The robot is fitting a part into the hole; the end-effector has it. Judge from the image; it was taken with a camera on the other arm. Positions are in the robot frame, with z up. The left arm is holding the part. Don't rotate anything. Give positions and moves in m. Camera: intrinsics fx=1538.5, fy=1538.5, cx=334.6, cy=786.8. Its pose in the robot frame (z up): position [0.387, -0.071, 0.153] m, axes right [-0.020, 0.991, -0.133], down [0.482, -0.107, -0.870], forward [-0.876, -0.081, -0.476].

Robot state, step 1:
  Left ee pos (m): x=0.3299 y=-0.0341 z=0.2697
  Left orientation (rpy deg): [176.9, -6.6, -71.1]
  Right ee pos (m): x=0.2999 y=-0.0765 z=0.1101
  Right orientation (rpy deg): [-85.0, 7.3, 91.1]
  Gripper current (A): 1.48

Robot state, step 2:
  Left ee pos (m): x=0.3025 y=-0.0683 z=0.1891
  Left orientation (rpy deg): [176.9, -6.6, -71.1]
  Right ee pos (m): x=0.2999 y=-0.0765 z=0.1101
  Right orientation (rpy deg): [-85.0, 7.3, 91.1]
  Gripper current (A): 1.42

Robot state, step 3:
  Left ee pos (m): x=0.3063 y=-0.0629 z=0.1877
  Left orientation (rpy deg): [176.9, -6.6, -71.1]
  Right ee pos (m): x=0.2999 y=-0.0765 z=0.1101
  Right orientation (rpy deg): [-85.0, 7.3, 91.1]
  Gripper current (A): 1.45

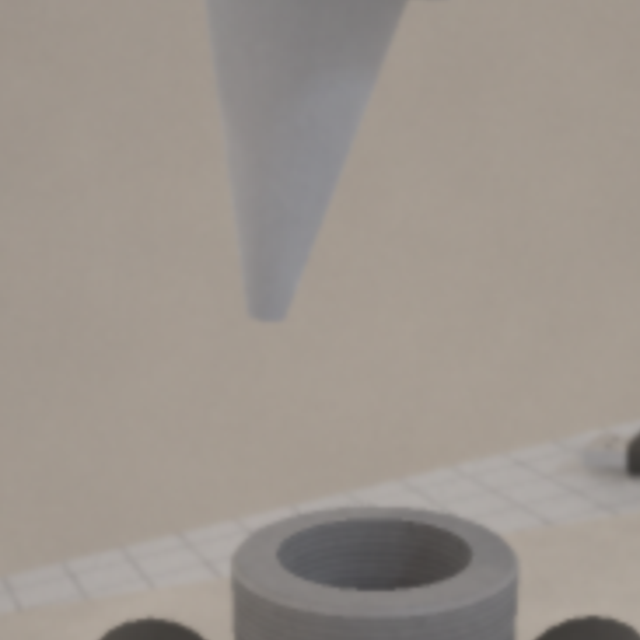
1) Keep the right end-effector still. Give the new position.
x=0.2999 y=-0.0765 z=0.1101

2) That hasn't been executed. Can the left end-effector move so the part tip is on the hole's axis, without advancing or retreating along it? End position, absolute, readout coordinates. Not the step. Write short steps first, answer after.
Now at x=0.3063 y=-0.0629 z=0.1877
Move by x=0.0039 y=0.0057 z=-0.0008
x: 0.3063 + 0.0039 = 0.3102
y: -0.0629 + 0.0057 = -0.0572
z: 0.1877 - 0.0008 = 0.1869
Final answer: x=0.3102 y=-0.0572 z=0.1869

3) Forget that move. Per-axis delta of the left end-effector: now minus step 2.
x=0.0038 y=0.0054 z=-0.0014
